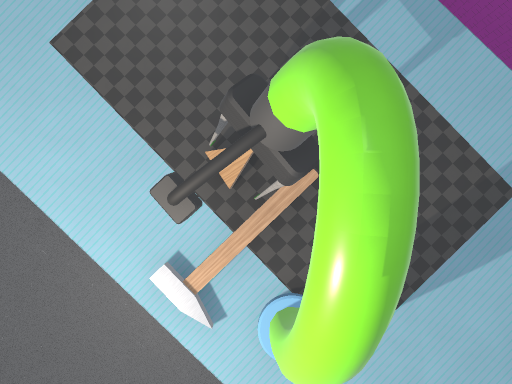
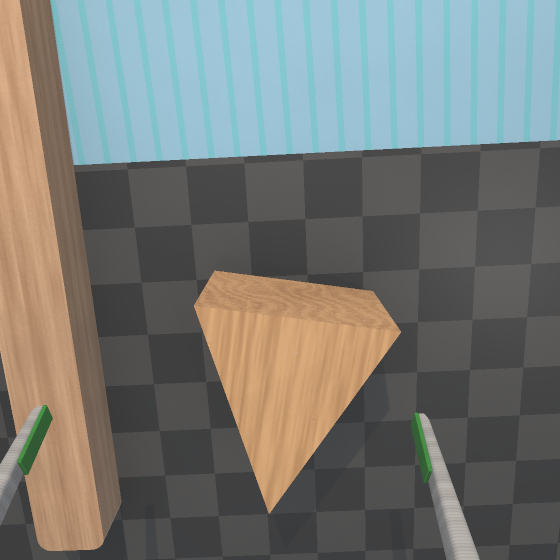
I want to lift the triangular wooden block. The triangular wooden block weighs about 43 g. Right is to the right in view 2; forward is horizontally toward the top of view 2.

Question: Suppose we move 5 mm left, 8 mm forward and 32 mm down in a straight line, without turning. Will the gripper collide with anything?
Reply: Yes
